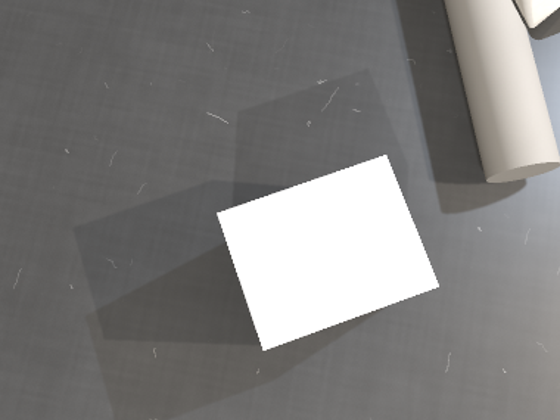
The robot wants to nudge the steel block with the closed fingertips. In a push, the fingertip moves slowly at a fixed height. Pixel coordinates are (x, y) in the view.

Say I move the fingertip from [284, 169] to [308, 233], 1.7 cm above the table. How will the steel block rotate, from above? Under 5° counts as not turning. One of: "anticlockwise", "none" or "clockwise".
none
